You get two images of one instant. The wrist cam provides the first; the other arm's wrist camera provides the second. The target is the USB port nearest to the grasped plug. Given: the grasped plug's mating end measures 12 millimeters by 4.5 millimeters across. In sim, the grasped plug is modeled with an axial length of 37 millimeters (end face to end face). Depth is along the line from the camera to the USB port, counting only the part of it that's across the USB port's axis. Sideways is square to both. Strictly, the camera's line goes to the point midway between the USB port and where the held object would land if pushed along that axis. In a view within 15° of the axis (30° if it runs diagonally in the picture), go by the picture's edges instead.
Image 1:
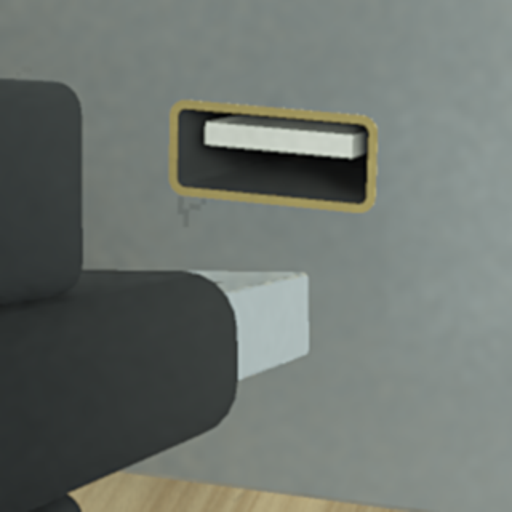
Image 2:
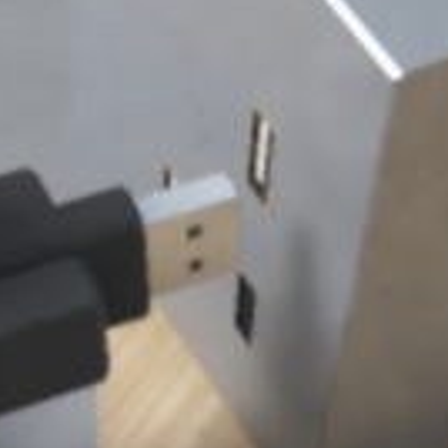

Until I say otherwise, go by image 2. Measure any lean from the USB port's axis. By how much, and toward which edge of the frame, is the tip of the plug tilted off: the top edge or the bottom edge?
4° toward the bottom edge
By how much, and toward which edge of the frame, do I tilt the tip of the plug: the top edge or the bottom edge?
4° toward the top edge
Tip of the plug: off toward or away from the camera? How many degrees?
Toward, 5°
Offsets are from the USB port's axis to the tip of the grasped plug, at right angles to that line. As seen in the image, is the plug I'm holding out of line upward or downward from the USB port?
downward
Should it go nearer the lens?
No
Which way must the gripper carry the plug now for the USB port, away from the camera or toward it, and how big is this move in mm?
Away from the camera, 5.1 mm.
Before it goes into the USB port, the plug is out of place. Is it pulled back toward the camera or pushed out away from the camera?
Pulled back
